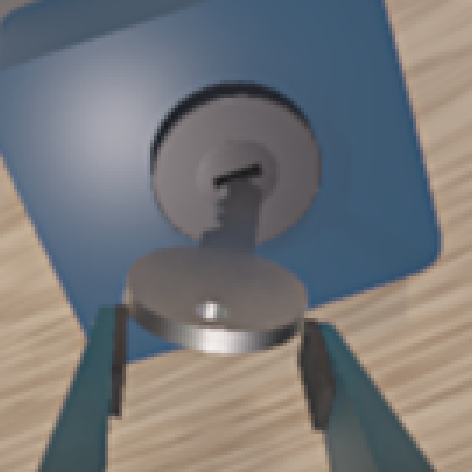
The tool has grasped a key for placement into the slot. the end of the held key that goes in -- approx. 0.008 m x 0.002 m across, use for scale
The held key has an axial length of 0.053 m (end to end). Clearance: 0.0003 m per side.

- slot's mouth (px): (237, 176)
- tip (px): (240, 184)
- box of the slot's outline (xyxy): [211, 162, 263, 190]
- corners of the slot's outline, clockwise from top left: (211, 178), (259, 162), (263, 174), (216, 190)
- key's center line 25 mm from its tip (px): (227, 244)
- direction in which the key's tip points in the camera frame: [0.17, -0.24, 0.96]
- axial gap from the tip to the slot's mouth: 0.5 mm
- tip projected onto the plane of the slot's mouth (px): (239, 183)
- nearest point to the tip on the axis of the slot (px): (238, 178)
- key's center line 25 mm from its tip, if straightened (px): (260, 266)
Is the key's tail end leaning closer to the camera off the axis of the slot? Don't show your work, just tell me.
yes
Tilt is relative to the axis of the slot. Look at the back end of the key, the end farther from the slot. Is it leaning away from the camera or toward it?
Toward it
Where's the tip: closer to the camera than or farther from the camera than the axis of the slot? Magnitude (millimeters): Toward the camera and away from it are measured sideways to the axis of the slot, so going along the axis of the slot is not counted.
1.4 mm farther
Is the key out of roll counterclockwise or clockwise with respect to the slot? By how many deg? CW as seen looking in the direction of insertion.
24.8° clockwise
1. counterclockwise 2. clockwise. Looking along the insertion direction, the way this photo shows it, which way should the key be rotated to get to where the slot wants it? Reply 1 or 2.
1
